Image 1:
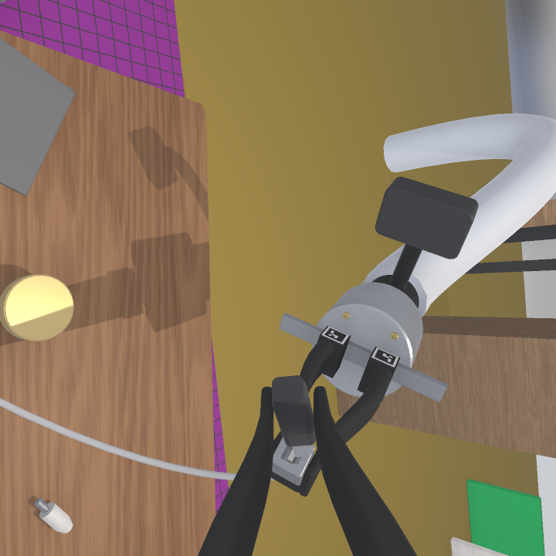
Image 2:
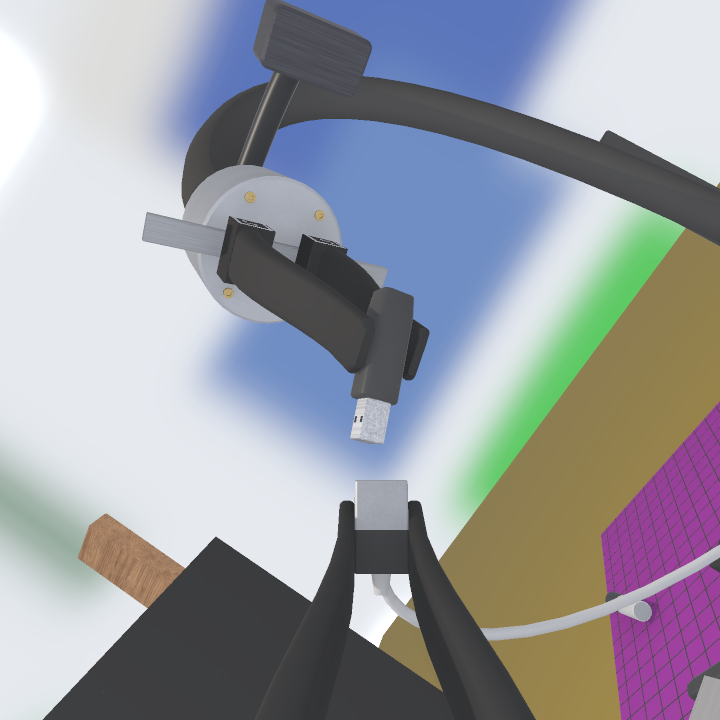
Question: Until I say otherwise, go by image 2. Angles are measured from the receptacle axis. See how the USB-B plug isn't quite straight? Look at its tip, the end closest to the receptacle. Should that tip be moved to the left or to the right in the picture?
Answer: Right
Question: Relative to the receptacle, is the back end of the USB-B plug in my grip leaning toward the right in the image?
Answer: Yes
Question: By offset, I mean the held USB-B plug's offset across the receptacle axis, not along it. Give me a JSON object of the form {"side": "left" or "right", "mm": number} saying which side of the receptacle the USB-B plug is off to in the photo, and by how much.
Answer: {"side": "left", "mm": 4.1}
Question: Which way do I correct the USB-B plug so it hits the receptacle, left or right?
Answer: right
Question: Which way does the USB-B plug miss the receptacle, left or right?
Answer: left
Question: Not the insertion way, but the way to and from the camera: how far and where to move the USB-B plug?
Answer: 1.0 mm farther from the camera
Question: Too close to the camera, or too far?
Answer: Too close.
